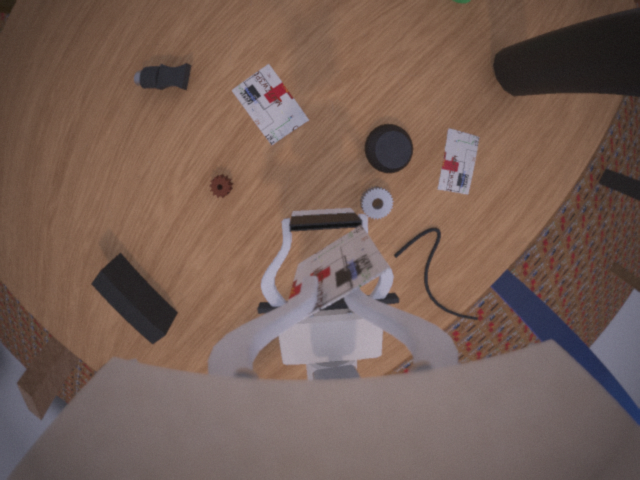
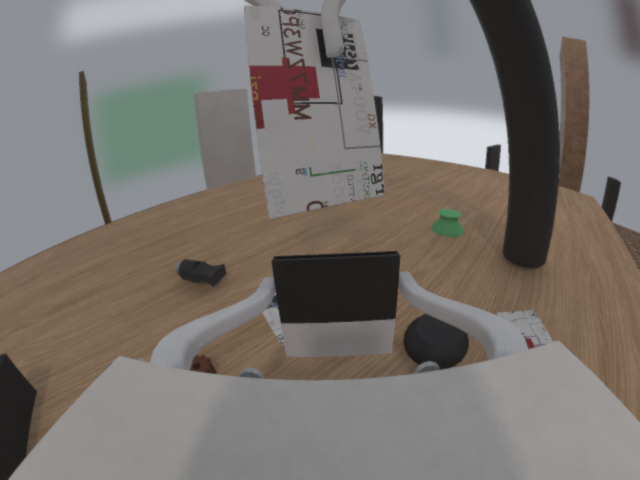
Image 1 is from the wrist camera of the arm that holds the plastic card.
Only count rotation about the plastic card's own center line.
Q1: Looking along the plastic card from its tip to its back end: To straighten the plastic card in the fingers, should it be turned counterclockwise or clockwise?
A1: counterclockwise
